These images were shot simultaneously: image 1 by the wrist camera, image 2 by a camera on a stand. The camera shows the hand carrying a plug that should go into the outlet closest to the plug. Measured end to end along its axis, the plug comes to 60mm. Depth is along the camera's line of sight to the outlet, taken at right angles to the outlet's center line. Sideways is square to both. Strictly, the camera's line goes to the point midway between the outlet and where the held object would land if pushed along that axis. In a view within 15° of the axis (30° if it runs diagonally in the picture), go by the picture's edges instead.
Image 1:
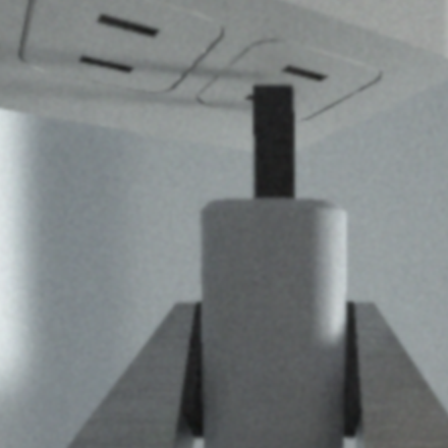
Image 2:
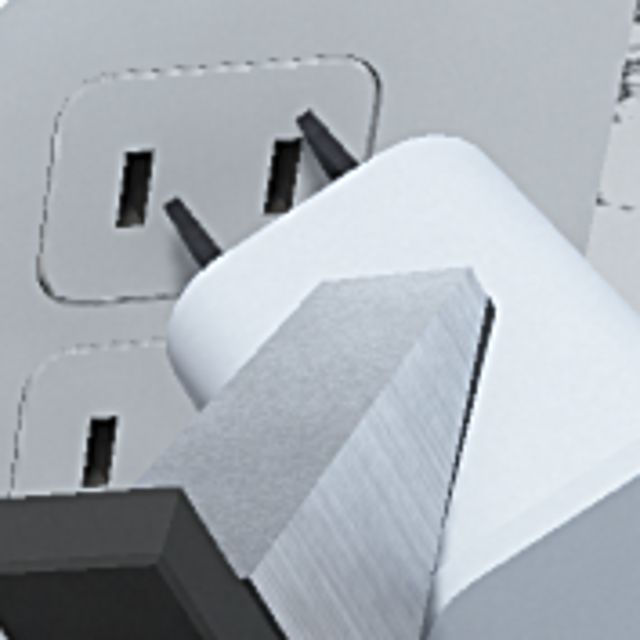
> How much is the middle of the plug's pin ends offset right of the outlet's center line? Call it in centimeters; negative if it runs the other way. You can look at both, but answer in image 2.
0.27
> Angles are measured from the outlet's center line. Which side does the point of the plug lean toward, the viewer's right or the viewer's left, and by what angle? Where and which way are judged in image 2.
The viewer's left, 3.6°
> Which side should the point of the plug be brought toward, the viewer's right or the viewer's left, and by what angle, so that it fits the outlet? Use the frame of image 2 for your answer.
The viewer's right, 3.6°
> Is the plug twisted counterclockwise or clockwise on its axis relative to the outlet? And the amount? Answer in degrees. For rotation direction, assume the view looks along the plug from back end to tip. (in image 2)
counterclockwise, 32.1°
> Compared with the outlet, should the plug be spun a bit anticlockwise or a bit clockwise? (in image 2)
clockwise
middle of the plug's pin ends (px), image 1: (275, 98)
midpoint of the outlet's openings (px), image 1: (284, 88)
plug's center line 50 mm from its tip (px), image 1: (276, 392)
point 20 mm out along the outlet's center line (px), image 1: (284, 212)
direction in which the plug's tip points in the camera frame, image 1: [0.00, -0.99, -0.10]
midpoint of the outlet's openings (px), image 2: (209, 182)
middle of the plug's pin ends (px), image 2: (249, 181)
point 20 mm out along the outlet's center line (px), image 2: (300, 319)
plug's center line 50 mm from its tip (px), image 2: (543, 531)
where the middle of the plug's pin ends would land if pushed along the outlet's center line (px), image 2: (246, 177)
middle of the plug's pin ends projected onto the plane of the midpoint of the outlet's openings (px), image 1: (275, 94)
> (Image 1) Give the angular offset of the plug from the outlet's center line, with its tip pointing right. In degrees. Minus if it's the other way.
0.0
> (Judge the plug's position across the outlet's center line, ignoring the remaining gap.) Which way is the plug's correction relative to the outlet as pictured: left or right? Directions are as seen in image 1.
Right
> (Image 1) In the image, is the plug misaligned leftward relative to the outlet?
Yes
